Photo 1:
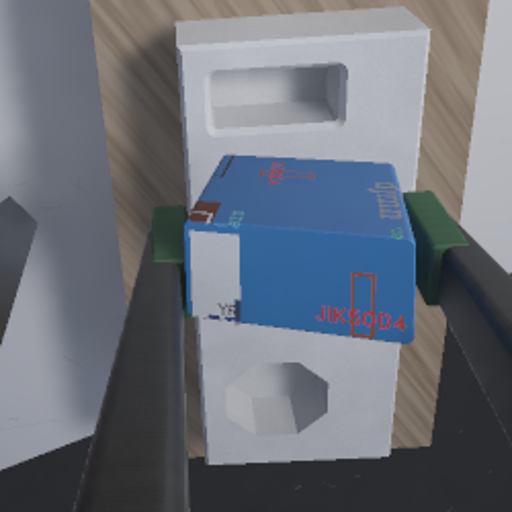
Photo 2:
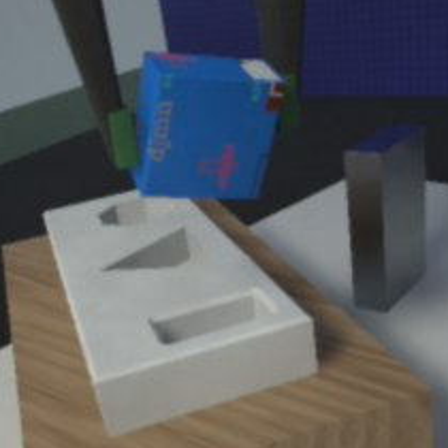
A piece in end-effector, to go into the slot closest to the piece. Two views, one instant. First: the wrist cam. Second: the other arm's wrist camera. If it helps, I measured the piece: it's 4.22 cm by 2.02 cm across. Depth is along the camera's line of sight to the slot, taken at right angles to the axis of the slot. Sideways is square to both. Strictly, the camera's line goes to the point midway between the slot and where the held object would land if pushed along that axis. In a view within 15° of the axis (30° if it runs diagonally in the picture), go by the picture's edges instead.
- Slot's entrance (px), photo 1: (275, 100)
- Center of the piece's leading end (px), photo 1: (305, 197)
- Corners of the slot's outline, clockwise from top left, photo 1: (209, 76), (342, 67), (339, 124), (212, 132)
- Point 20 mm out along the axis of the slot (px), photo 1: (287, 131)
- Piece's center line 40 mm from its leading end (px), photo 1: (294, 276)
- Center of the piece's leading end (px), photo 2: (193, 184)
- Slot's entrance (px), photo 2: (212, 314)
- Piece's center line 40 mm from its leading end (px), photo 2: (214, 71)
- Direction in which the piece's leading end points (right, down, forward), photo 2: [-0.18, 0.80, 0.58]
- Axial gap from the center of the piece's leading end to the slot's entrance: 52 mm
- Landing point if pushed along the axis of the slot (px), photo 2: (215, 313)
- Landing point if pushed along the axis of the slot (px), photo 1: (271, 102)
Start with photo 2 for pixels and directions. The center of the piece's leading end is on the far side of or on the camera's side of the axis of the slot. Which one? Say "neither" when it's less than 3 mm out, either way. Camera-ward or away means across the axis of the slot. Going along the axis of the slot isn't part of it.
neither
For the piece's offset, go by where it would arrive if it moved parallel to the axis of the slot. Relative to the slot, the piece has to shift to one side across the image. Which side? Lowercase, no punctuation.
left
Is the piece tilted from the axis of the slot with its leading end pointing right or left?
Left
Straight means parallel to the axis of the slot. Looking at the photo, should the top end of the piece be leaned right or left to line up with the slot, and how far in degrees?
Left, 18°
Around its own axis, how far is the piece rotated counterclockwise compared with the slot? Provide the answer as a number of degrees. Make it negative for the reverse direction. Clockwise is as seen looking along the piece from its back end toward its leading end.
0
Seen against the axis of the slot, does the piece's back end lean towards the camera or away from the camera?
Towards
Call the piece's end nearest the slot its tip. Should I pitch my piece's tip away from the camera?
No.
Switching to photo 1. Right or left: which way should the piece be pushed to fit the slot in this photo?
It should be pushed to the right.
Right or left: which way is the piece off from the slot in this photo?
It's off to the left.
